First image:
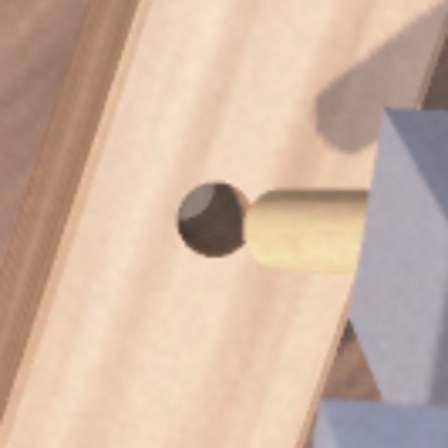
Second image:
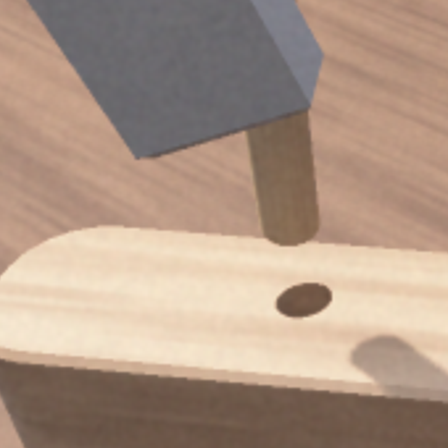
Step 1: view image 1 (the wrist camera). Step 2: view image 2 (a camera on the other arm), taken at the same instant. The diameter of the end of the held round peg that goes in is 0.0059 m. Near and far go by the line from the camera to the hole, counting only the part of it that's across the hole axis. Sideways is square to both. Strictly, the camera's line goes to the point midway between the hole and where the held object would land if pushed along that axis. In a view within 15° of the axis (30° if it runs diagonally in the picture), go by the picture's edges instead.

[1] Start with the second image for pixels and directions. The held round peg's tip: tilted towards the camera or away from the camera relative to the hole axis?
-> Away
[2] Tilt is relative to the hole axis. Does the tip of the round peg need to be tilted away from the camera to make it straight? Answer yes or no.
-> no
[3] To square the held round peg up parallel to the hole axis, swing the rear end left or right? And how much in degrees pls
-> 4 degrees left
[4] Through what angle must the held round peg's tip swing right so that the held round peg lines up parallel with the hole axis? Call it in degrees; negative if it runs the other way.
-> 4
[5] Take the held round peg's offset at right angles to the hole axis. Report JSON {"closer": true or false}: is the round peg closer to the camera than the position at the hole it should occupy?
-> {"closer": true}
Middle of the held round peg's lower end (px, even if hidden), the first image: (277, 229)
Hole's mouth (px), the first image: (215, 219)
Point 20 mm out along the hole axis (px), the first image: (260, 263)
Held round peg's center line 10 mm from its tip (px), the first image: (345, 231)
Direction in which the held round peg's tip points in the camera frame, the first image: [-0.29, 0.01, 0.96]
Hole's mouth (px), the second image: (303, 300)
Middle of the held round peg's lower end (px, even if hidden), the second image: (290, 226)
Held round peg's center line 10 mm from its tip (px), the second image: (281, 163)
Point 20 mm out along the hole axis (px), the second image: (263, 146)
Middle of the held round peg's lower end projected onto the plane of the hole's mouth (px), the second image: (313, 314)
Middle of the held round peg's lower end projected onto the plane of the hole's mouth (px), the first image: (249, 205)
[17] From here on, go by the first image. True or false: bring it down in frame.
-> True
